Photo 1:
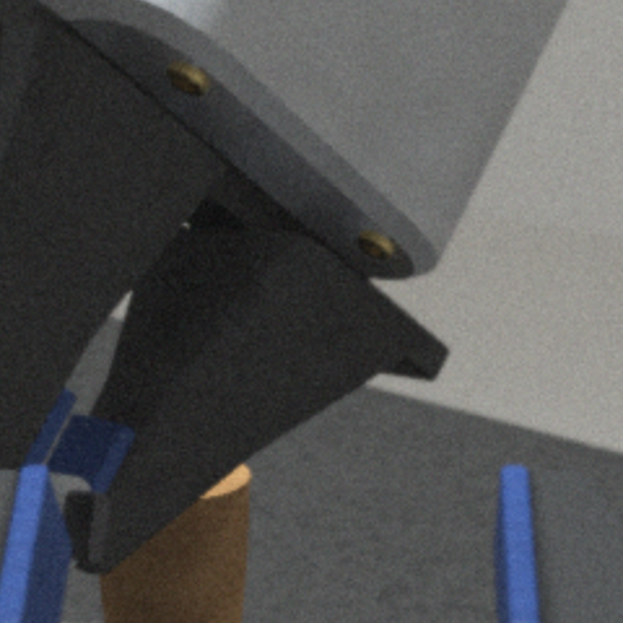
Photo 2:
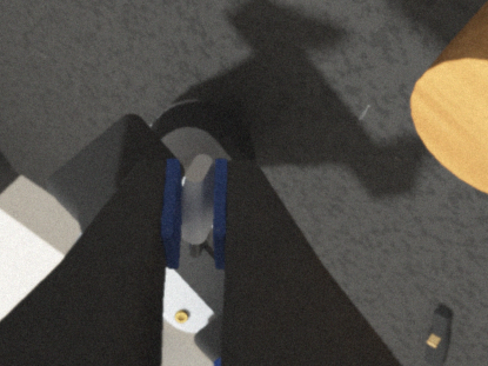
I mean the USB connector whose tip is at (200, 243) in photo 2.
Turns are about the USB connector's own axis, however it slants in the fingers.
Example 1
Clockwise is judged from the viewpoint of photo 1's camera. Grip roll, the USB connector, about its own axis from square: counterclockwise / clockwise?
counterclockwise

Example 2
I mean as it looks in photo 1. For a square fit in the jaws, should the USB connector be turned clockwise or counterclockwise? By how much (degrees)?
clockwise, 19°

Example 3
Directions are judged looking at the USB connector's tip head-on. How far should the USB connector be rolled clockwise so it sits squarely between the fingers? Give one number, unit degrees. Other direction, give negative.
19
